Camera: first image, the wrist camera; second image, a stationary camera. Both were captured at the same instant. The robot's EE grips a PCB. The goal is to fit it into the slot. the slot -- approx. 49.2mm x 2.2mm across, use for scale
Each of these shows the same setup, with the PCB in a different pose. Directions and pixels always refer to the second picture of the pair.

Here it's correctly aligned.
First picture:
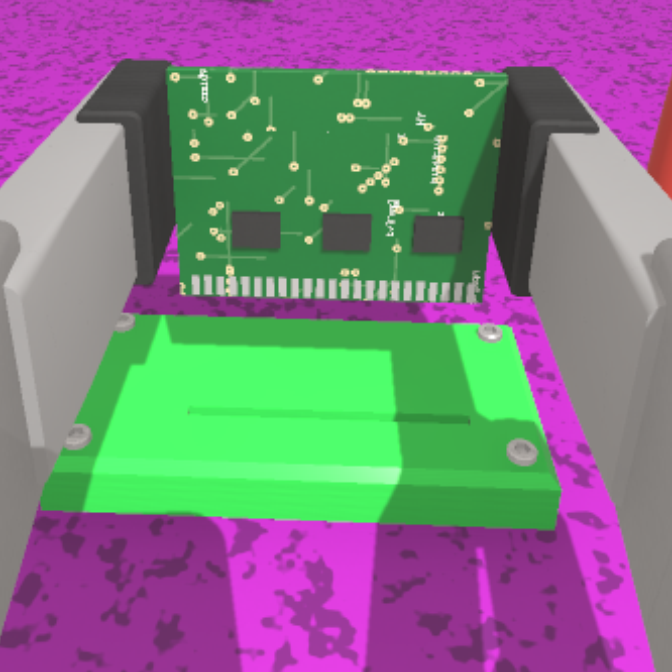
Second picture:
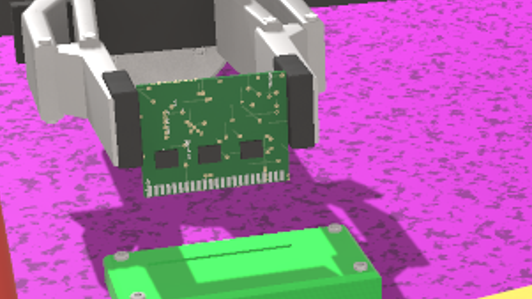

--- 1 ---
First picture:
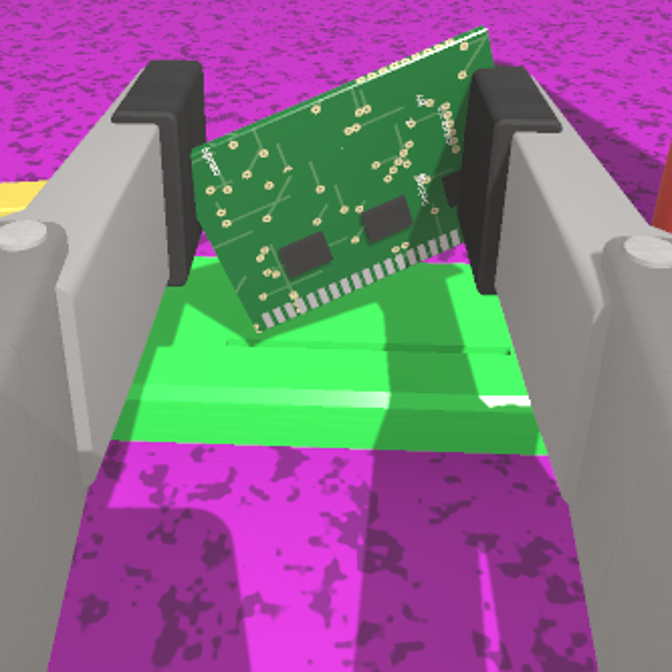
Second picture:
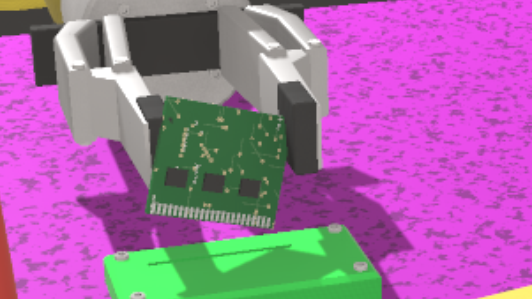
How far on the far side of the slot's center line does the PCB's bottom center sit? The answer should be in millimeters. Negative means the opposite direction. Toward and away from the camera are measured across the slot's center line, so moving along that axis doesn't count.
-3
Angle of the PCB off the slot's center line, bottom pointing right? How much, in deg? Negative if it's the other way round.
-13
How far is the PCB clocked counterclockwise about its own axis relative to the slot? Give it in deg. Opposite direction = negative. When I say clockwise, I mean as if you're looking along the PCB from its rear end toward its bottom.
17

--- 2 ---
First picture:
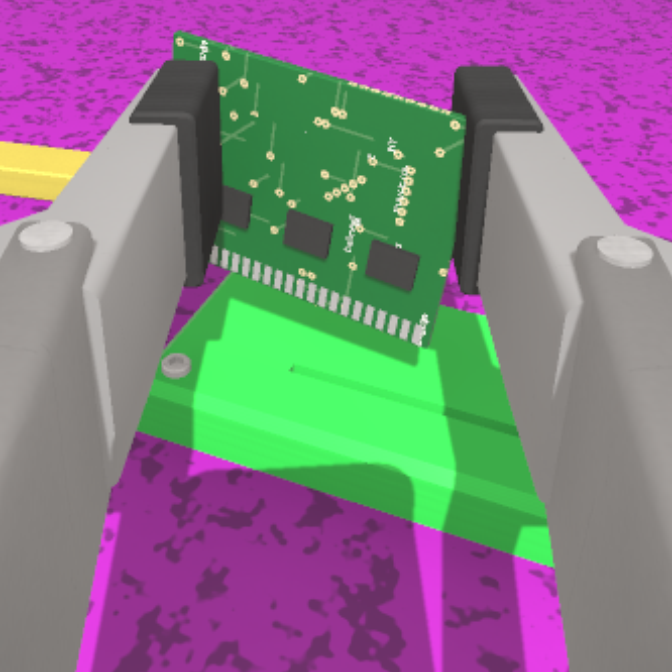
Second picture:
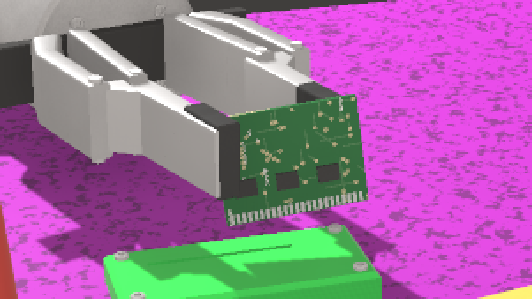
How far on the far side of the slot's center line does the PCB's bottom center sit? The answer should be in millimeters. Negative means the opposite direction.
3
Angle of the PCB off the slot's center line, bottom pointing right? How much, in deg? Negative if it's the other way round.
6
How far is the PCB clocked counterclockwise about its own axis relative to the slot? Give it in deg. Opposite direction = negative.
-4

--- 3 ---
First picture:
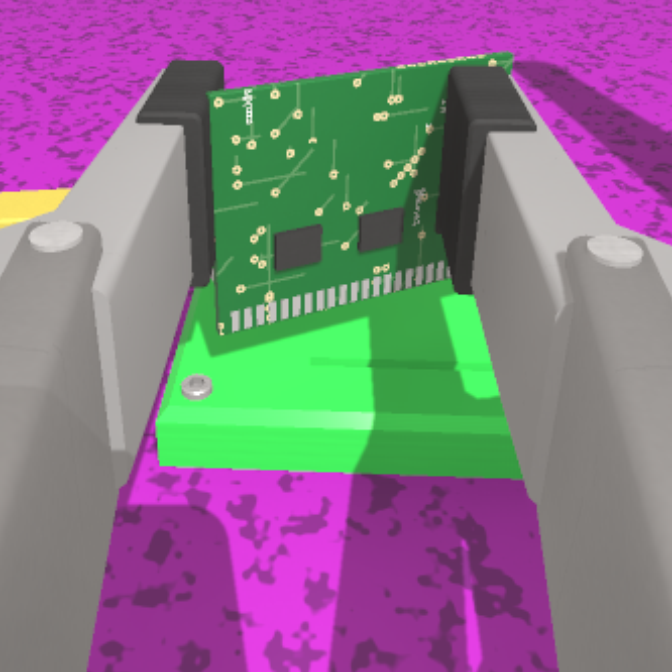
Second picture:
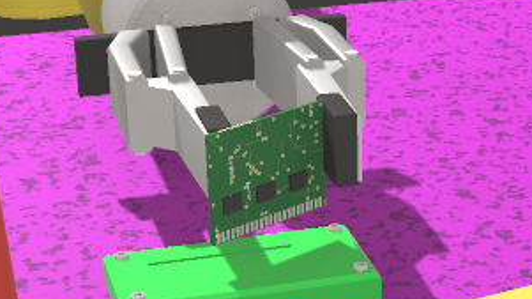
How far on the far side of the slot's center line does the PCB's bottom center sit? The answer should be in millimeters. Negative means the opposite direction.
0
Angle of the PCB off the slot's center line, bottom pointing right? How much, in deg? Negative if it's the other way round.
0
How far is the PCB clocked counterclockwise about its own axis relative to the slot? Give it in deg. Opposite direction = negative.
26

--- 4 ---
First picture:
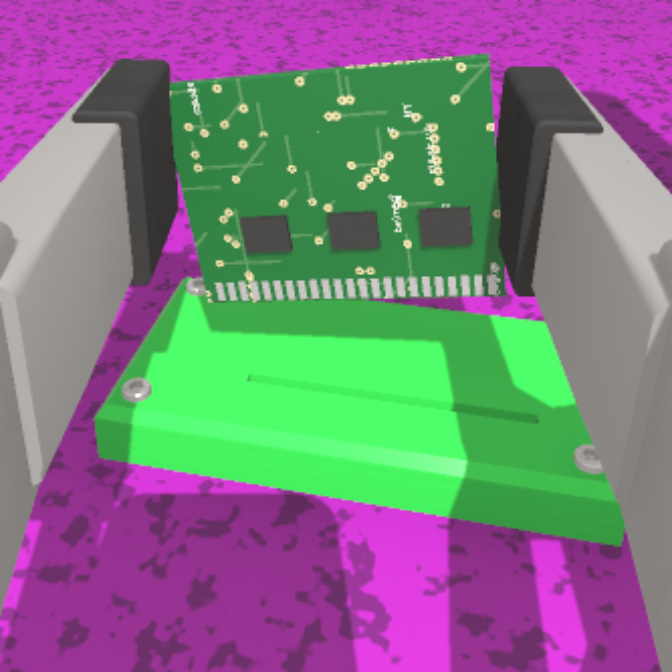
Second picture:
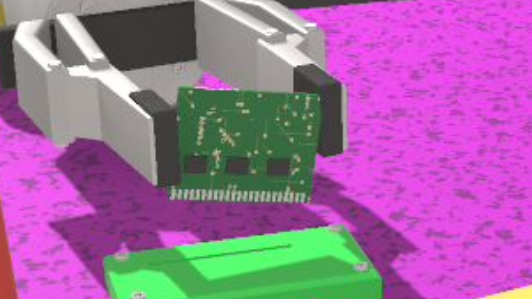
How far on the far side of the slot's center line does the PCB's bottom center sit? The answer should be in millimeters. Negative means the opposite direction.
1
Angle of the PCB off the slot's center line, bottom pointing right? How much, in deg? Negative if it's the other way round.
-9
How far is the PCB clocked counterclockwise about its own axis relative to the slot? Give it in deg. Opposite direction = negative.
1

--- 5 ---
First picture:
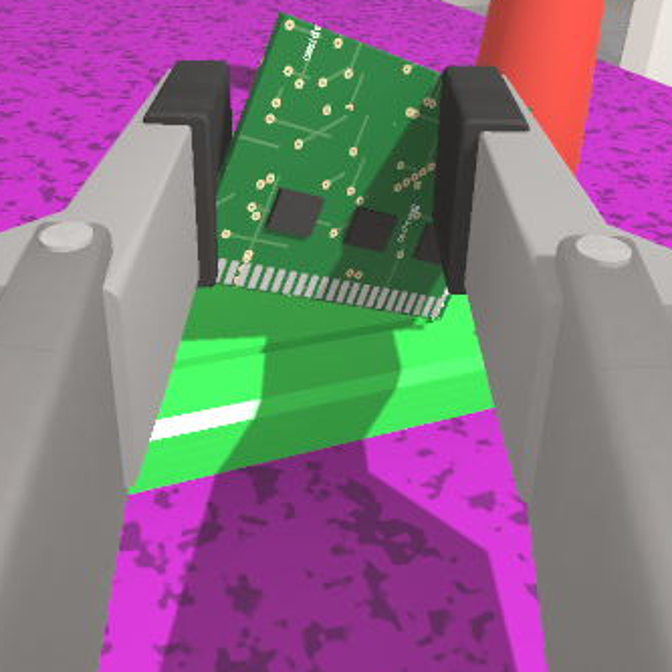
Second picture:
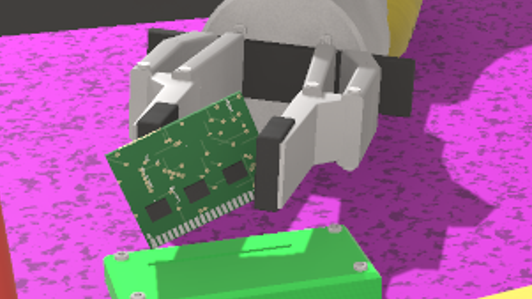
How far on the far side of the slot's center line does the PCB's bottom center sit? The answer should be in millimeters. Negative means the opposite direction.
6
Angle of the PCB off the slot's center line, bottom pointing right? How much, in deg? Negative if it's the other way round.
19
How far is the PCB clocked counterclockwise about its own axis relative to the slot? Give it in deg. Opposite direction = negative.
3
